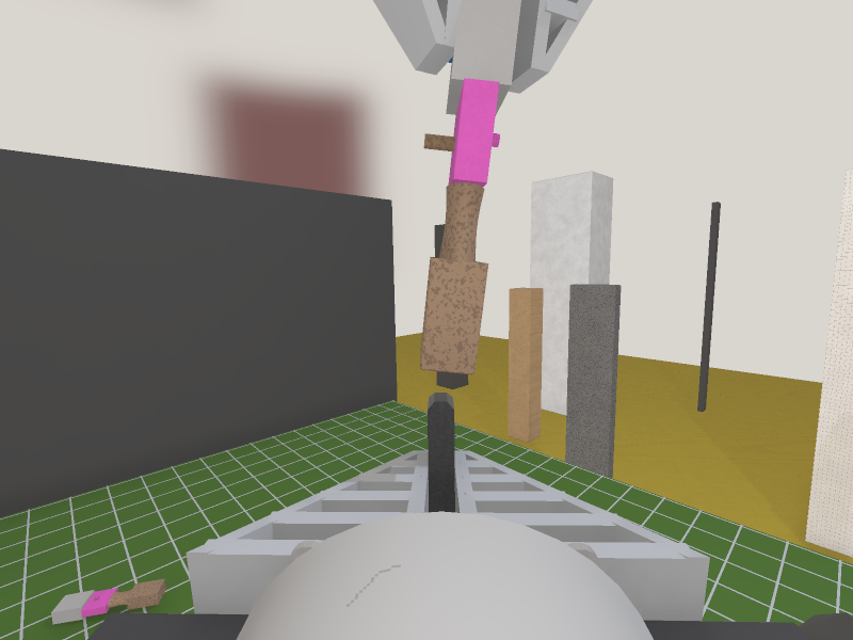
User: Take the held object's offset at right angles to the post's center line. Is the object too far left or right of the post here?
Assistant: right
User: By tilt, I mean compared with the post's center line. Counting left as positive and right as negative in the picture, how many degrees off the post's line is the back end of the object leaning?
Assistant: -7°
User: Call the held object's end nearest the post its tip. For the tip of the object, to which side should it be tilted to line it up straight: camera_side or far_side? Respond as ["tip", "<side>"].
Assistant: ["tip", "camera_side"]
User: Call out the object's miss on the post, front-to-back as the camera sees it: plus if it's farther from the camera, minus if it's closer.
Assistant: -9 mm
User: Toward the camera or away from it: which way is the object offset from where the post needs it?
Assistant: Toward
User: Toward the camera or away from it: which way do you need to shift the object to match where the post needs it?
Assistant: Away
